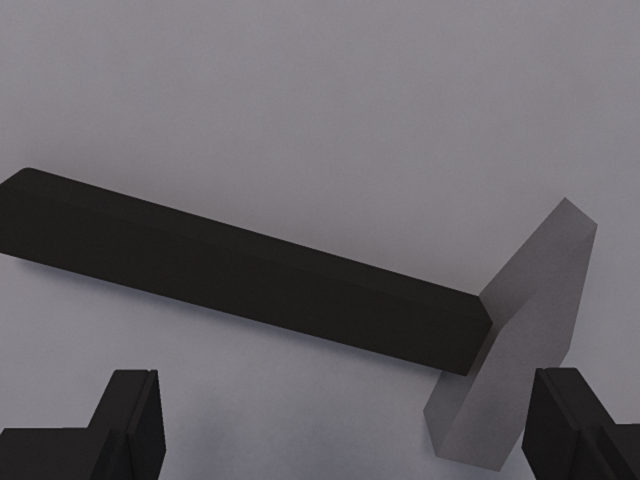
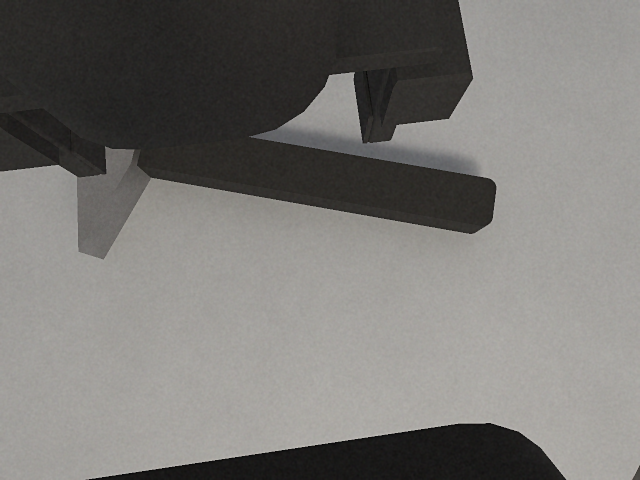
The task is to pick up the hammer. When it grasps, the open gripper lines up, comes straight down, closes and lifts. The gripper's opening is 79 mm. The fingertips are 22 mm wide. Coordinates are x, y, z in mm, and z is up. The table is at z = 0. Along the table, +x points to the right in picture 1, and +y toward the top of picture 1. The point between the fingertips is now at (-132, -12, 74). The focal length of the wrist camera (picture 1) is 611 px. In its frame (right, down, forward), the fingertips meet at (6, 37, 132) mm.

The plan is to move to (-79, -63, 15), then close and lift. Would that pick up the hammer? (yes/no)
yes

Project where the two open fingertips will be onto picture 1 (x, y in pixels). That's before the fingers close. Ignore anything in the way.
(371, 415) and (601, 414)

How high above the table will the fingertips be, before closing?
15 mm
